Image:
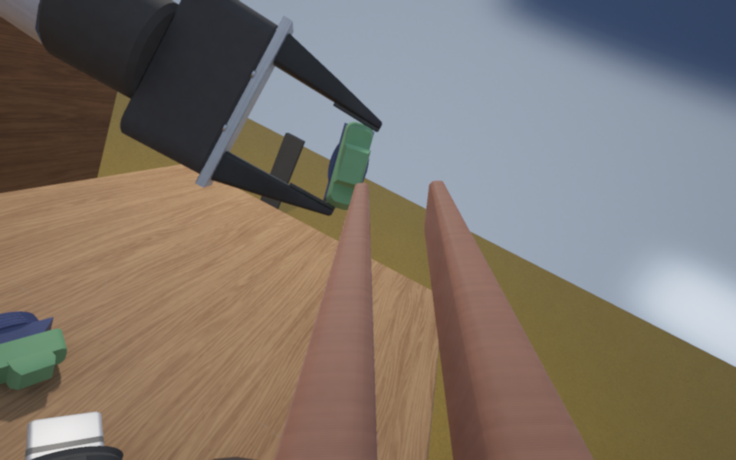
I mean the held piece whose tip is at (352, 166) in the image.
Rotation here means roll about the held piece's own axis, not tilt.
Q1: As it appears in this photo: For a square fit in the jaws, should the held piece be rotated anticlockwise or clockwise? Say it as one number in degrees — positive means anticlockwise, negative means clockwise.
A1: -14
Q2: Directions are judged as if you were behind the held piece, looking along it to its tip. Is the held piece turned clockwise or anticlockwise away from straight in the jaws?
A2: Clockwise
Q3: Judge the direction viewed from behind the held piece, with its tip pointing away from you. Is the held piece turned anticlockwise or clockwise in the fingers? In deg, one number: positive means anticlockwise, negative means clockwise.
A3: -14
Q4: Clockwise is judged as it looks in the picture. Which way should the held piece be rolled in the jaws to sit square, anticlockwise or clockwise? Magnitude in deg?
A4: 14° clockwise
